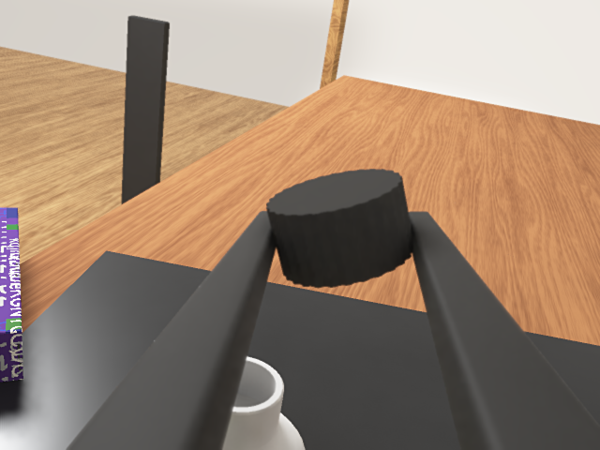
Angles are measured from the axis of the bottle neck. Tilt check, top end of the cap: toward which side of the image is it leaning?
Left

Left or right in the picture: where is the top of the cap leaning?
Left

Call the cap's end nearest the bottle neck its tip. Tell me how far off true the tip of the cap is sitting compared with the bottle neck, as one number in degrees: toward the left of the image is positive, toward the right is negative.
-21°

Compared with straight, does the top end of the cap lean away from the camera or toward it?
away

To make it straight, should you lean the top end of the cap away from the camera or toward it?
toward

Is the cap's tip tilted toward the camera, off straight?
Yes.

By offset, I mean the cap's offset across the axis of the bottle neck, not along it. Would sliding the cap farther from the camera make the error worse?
No

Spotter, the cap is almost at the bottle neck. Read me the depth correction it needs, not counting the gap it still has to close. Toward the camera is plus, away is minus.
-2.3 mm

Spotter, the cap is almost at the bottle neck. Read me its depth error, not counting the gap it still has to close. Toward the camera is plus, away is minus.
+2.3 mm

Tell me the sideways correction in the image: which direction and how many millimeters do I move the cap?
Left, 21.0 mm

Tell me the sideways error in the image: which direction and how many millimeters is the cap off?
Right, 21.0 mm
